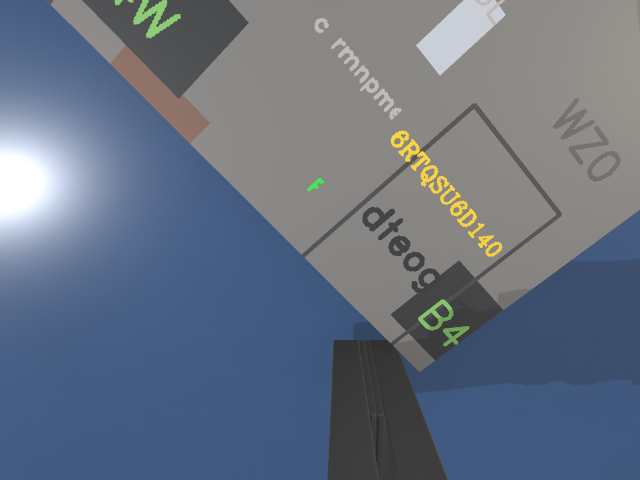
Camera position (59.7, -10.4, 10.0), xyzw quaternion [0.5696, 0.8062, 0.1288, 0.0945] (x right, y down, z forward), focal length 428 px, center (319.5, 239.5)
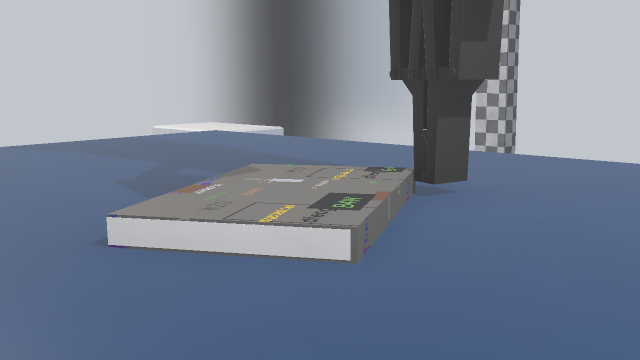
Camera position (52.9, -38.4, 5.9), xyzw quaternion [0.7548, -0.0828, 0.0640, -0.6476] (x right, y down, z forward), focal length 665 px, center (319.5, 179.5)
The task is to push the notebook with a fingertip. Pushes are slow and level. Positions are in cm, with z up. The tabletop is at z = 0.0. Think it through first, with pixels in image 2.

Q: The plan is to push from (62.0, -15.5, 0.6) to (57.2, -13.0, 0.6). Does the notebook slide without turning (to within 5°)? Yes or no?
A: Center of mass: (290, 200)
Path: (432, 219) to (293, 213)
Looking along the push, its line passes 2.6 cm left of the center of mass.
Pushing on the left turns it clockwise.
Answer: No
